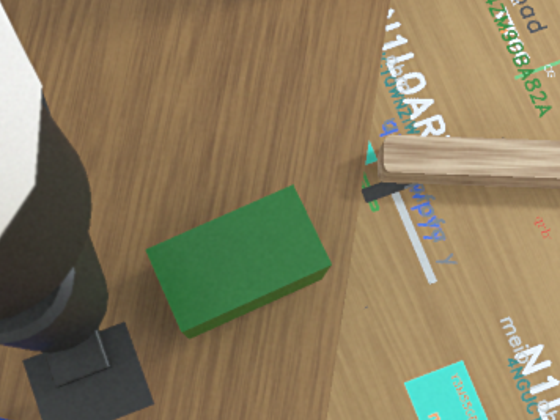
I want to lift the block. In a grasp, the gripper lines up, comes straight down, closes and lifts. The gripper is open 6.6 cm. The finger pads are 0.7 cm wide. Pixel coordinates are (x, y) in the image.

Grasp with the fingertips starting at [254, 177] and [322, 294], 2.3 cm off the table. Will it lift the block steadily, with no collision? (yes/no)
yes
